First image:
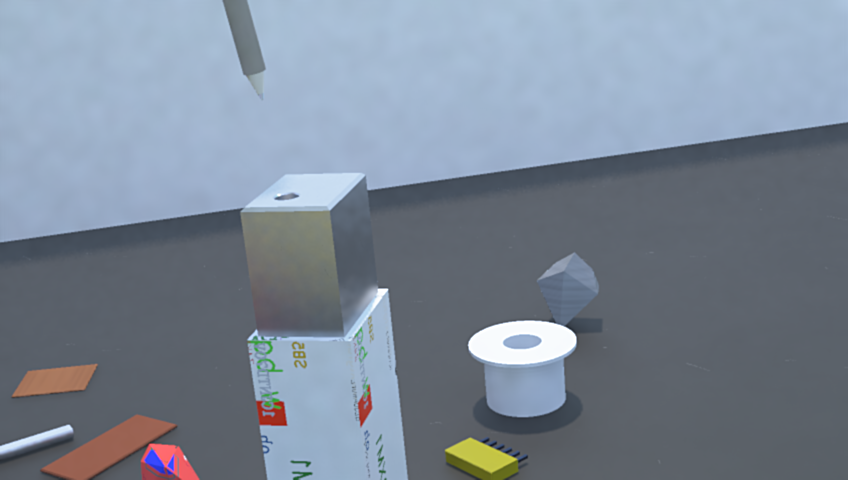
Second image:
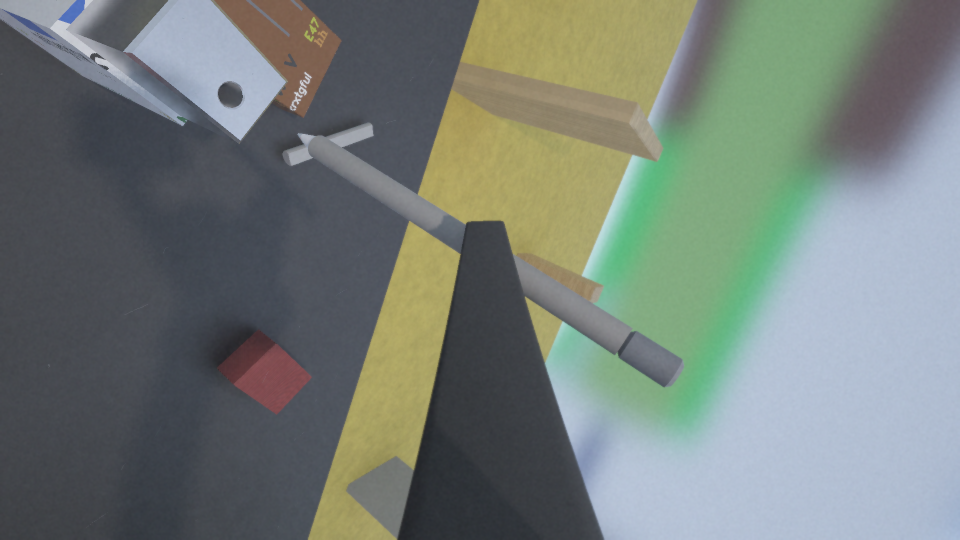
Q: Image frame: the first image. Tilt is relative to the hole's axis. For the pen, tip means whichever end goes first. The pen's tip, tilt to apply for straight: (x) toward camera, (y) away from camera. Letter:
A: x
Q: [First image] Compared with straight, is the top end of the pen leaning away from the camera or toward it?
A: Toward
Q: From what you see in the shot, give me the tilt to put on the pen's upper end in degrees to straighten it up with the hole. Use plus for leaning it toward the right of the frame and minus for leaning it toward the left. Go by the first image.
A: 8°
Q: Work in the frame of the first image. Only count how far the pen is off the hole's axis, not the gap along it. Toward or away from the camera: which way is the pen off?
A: Toward the camera
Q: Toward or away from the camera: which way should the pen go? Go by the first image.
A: Away from the camera
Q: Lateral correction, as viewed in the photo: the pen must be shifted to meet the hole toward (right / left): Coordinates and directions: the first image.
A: Right
